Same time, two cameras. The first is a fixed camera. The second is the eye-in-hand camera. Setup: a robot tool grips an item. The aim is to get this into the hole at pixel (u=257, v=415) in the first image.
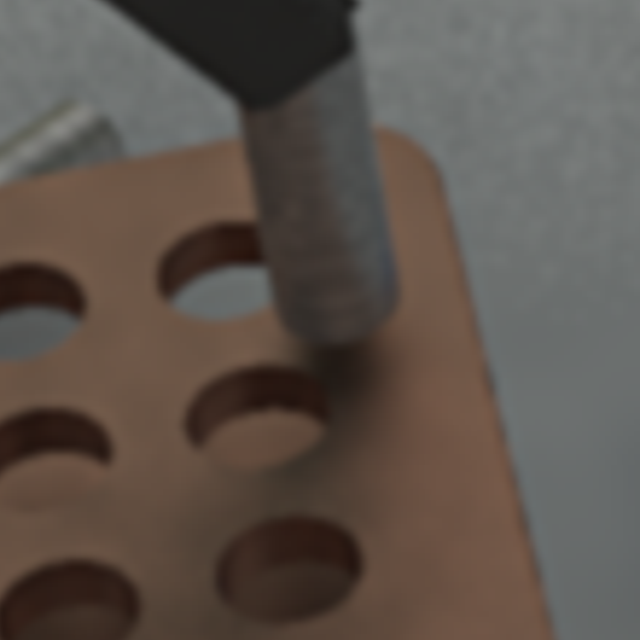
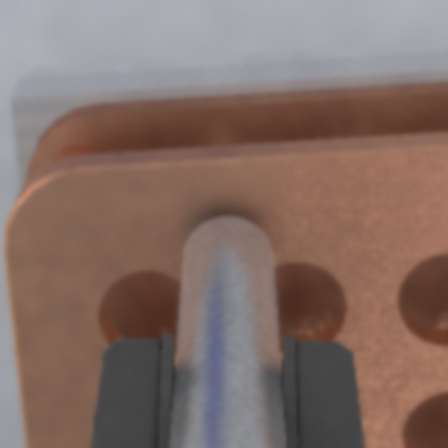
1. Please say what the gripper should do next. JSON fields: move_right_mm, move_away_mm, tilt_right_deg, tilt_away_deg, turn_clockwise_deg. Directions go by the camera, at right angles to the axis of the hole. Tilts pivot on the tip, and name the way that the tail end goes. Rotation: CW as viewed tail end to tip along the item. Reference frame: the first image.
{"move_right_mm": -6.2, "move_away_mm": -6.1, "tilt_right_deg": 0, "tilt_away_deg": 0, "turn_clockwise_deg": 0}
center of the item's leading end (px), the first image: [338, 305]
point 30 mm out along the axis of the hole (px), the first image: [190, 57]
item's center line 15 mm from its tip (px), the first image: [307, 130]
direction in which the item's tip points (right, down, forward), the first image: [0.17, 0.67, 0.72]
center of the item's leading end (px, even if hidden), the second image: [228, 256]
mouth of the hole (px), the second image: [297, 308]
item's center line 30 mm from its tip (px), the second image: [227, 400]
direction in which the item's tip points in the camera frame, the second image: [0.03, -0.33, 0.94]
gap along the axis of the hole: 2 mm
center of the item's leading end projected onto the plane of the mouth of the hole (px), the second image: [228, 247]
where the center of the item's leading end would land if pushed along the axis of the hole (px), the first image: [342, 332]
